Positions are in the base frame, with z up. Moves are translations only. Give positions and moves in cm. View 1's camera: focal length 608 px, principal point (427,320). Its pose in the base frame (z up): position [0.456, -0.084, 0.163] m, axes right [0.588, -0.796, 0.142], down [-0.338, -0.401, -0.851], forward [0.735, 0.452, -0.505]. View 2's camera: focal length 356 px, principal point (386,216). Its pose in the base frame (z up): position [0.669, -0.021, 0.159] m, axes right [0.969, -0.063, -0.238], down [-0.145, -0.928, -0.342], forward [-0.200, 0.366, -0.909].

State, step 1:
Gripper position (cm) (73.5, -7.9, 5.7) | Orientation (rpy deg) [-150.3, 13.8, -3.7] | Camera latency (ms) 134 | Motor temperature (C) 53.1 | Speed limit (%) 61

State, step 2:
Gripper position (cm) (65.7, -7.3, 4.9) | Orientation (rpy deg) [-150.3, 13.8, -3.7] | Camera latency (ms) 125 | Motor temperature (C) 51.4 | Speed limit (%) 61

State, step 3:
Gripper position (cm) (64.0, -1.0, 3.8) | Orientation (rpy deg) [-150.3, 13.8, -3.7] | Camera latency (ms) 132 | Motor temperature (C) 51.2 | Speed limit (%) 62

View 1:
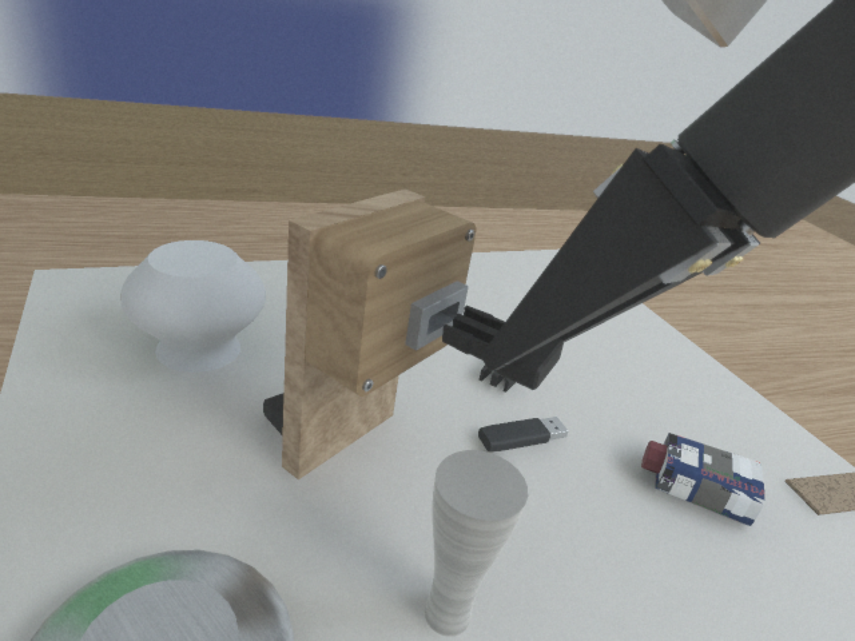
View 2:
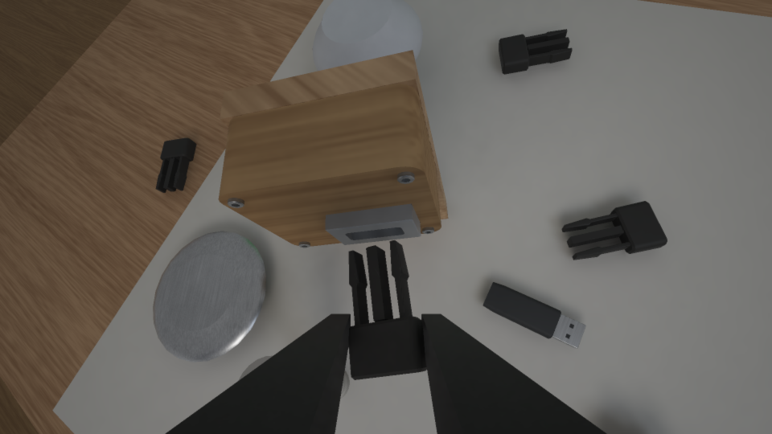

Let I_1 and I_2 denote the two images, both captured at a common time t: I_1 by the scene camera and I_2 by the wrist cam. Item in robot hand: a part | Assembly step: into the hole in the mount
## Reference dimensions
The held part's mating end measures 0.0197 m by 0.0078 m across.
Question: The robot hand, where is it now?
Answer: (64.0, -1.0, 3.8)
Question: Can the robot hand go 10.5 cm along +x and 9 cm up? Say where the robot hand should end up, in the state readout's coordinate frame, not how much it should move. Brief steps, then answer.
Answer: Now at (64.0, -1.0, 3.8)
Move by (10.5, 0.0, 9.0)
x: 64.0 + 10.5 = 74.5
y: -1.0 + 0.0 = -1.0
z: 3.8 + 9.0 = 12.8
Final answer: (74.5, -1.0, 12.8)
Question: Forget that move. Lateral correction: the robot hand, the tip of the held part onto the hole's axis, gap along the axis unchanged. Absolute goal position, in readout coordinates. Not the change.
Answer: (64.0, -1.0, 3.8)
